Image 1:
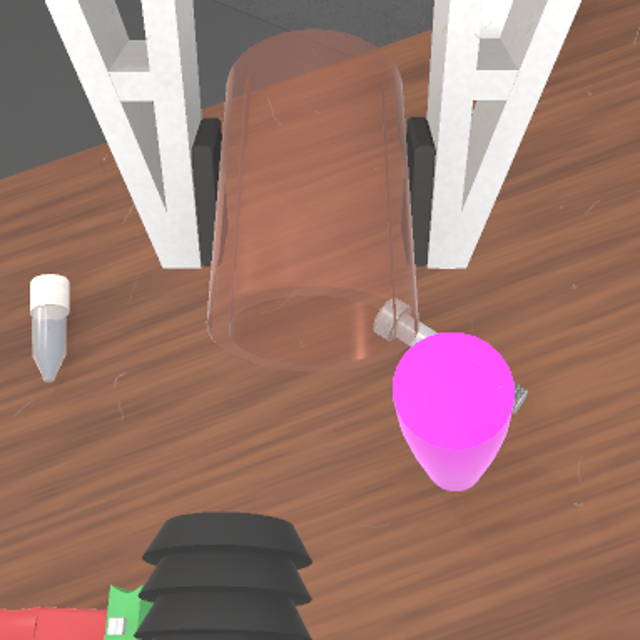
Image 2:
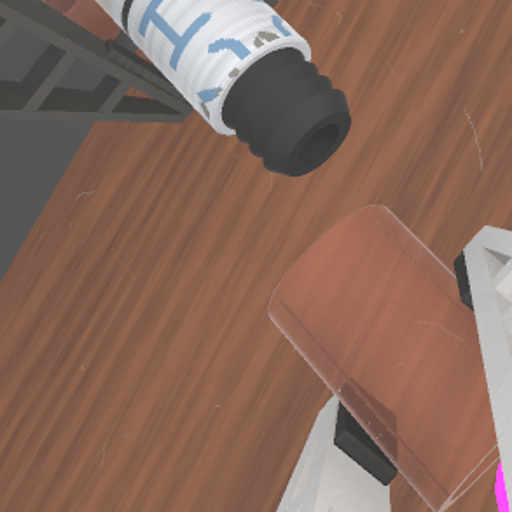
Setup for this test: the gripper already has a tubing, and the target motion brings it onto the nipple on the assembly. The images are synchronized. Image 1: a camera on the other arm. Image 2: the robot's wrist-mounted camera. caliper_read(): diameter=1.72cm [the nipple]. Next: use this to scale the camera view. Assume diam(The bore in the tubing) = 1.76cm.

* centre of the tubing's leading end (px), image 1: [312, 333]
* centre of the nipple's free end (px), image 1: [229, 526]
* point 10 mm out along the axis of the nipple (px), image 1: [235, 431]
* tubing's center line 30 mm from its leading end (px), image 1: [314, 110]
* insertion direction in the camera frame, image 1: [-0.01, 0.84, -0.54]
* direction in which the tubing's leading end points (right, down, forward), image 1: [-0.01, 0.84, -0.54]
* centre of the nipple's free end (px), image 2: [319, 144]
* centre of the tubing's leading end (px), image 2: [329, 262]
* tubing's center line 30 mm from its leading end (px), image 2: [483, 430]
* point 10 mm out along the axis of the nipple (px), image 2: [361, 187]
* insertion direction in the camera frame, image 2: [-0.66, -0.62, 0.42]
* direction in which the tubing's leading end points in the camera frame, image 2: [-0.66, -0.62, 0.42]
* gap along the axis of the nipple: 17.3 mm
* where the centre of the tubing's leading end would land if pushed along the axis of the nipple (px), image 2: [253, 179]
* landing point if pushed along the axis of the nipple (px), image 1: [311, 505]
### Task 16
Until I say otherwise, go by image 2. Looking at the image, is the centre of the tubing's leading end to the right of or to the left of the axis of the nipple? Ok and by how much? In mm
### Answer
left, 10.7 mm
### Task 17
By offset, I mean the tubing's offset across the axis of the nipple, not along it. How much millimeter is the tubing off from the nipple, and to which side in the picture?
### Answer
10.7 mm to the left
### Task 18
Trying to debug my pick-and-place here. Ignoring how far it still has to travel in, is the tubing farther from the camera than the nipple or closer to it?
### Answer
Closer
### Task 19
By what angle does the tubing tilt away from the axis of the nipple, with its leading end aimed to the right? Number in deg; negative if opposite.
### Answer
0
